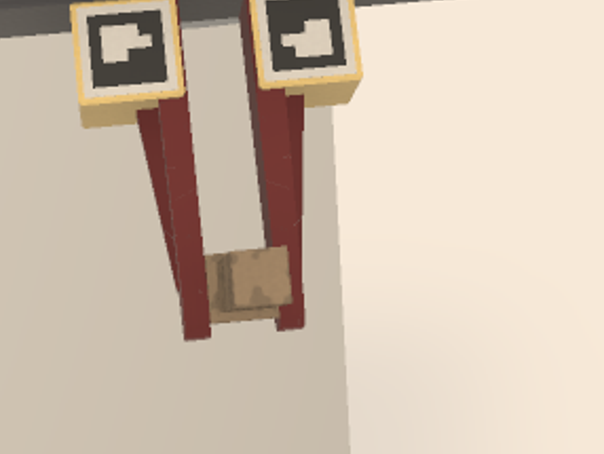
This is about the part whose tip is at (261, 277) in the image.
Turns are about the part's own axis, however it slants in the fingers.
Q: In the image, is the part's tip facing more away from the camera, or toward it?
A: toward
